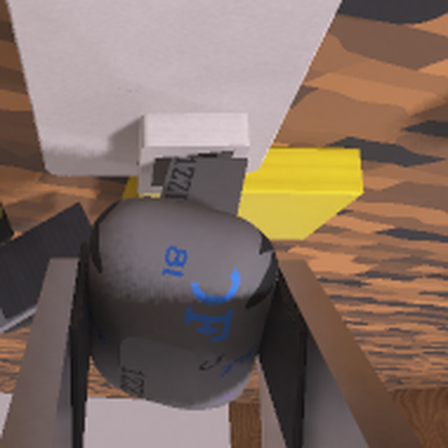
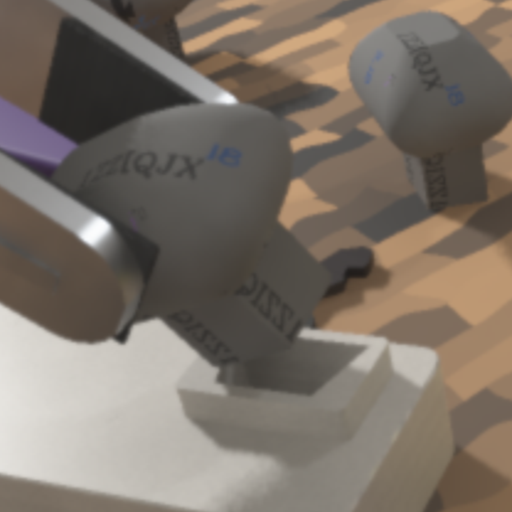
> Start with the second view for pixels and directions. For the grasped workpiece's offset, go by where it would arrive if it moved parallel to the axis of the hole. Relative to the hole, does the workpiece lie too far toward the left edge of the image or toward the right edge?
It lies too far toward the left edge.

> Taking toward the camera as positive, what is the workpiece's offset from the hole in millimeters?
-3 mm

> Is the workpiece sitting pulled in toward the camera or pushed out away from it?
Pushed out away from the camera, 3 mm.

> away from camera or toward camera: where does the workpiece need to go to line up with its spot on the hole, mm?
toward camera, 3 mm

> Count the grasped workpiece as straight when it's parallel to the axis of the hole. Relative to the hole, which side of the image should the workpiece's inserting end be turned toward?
Left

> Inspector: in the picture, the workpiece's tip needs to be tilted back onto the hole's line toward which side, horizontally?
Left
